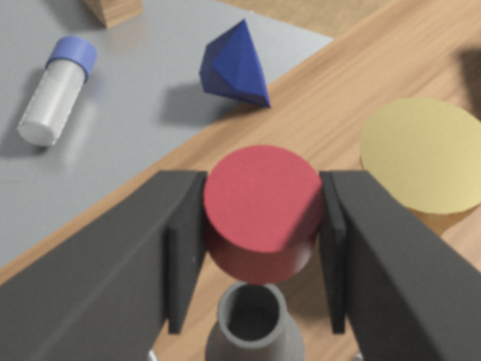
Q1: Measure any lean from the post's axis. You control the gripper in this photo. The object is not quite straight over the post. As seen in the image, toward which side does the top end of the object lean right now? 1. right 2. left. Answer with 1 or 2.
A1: 1
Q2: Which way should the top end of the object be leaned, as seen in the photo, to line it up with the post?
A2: Left
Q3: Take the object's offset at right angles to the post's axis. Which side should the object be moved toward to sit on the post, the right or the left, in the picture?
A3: left
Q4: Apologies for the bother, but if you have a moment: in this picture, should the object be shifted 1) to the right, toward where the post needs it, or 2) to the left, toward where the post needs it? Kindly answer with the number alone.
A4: 2
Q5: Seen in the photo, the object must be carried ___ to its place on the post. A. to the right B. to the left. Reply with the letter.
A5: B
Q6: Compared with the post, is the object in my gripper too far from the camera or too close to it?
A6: It's too close to the camera.
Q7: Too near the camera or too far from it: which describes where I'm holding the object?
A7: Too near the camera.
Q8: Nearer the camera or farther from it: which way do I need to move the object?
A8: Farther from it.
